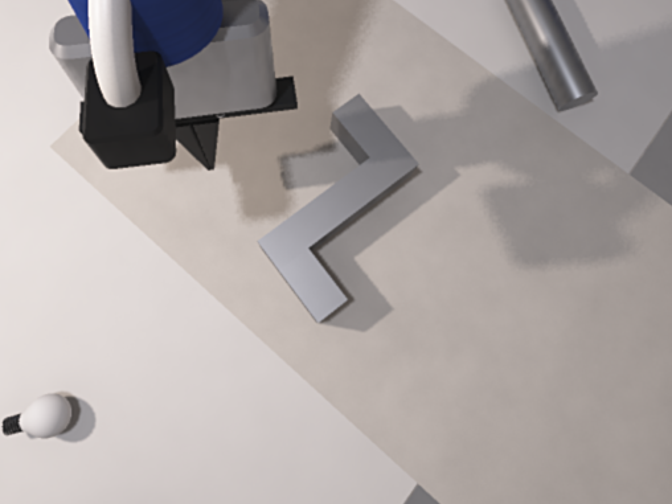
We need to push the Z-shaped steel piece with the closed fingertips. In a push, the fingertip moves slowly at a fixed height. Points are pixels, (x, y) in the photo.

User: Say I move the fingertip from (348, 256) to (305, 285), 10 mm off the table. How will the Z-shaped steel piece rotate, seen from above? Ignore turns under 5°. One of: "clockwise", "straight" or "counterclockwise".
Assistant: clockwise

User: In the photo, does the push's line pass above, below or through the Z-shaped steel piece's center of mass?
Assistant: Below it

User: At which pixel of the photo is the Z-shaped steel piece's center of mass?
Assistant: (338, 207)

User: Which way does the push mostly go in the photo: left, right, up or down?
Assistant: left
